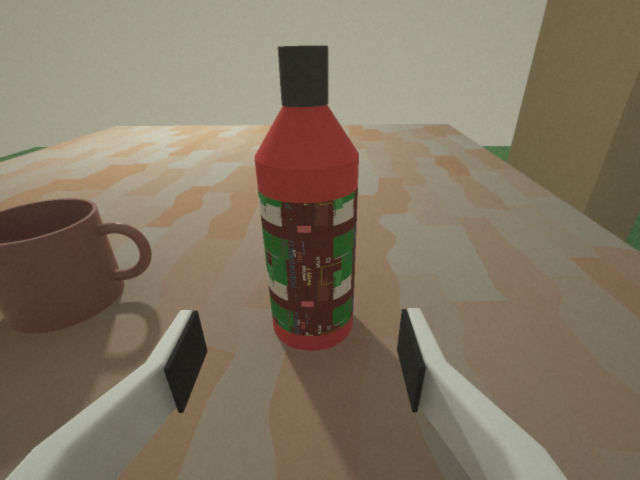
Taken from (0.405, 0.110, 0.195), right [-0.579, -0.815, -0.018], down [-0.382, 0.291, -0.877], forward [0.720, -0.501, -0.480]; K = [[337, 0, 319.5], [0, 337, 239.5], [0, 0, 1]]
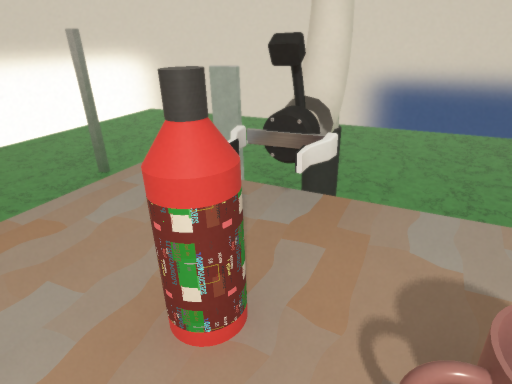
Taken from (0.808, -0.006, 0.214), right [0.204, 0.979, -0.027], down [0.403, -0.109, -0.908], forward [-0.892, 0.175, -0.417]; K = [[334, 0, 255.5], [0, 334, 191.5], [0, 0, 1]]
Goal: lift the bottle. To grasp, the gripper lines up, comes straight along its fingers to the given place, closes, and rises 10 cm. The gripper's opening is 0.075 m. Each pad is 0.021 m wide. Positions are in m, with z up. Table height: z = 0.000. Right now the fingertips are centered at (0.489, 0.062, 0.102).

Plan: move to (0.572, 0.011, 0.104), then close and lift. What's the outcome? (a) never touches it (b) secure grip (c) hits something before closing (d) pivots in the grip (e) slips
e

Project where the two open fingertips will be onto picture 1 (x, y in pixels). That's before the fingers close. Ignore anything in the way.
(238, 219) and (356, 217)

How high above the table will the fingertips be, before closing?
0.104 m

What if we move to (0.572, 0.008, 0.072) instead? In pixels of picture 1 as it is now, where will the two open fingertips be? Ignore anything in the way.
(249, 260) and (358, 259)

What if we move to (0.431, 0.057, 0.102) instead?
(293, 448) and (576, 448)

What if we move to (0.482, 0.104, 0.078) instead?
(101, 449) and (321, 449)

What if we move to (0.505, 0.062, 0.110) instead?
(186, 294) and (370, 292)
